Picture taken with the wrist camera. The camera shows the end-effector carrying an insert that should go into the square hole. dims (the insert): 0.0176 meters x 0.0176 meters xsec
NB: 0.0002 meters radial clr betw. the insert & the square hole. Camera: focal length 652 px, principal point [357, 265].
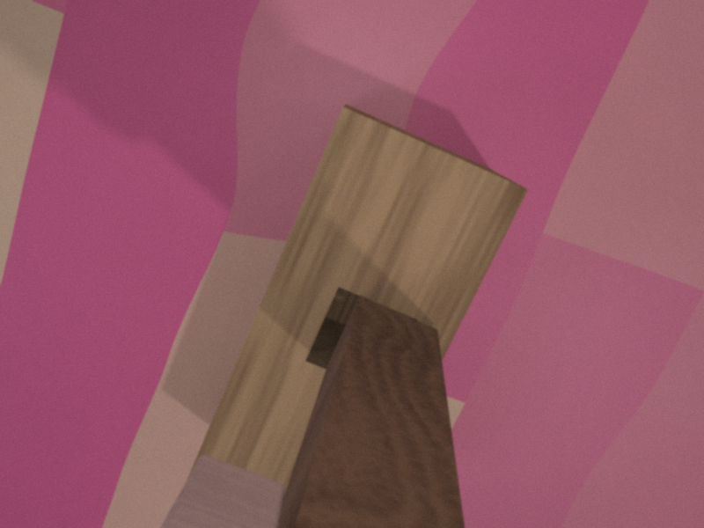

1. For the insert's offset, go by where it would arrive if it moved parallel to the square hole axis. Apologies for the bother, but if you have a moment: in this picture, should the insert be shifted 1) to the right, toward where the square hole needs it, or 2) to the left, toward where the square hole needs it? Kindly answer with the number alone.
2

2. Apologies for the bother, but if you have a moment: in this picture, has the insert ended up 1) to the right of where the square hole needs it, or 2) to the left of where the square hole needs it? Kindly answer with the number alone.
1

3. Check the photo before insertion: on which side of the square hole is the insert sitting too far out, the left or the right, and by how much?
The right, 4.2 mm

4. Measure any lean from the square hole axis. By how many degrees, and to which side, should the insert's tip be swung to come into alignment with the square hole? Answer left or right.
4 degrees, left

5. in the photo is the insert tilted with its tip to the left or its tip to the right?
right

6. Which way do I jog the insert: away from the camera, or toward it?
toward

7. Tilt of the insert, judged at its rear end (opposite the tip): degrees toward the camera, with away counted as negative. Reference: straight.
2°

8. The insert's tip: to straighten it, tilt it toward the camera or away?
Toward, by 2°.

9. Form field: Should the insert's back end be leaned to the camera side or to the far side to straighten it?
The back end should be leaned 2° to the far side.
